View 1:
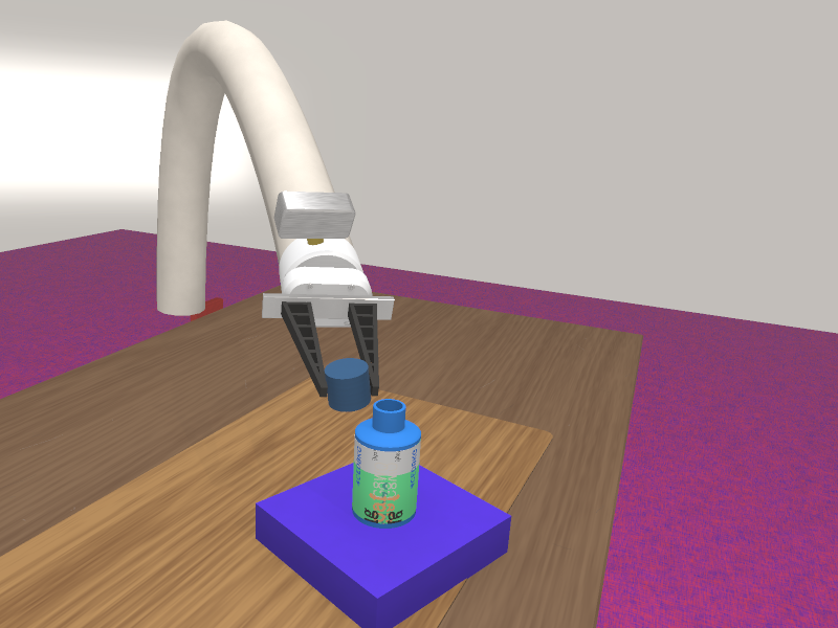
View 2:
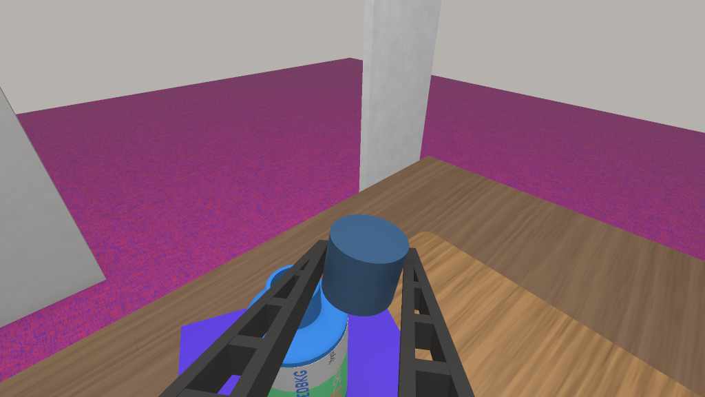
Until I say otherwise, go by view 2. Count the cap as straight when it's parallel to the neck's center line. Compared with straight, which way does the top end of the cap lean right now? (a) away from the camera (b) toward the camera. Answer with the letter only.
a

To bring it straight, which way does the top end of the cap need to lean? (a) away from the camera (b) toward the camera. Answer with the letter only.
b

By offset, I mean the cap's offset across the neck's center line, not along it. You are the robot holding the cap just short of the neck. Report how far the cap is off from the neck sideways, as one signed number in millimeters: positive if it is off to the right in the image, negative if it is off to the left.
+27.0 mm

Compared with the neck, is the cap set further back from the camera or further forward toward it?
Further forward

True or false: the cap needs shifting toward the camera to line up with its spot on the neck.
False

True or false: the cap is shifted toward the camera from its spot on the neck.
True

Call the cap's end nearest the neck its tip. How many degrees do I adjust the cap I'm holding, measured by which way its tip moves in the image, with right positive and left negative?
9°

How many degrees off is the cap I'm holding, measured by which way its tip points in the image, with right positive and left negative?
-9°

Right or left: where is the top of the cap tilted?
right
